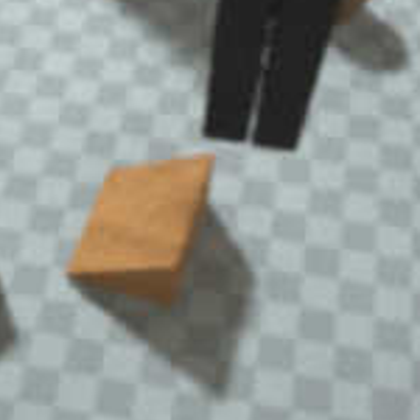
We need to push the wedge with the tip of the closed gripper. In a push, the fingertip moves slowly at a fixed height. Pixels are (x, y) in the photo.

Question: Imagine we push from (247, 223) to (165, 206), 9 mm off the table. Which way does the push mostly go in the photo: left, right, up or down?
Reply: left

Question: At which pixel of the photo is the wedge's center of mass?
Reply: (153, 227)

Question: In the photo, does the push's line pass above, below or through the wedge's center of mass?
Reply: Above it

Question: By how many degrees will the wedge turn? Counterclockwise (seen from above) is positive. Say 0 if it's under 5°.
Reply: 16
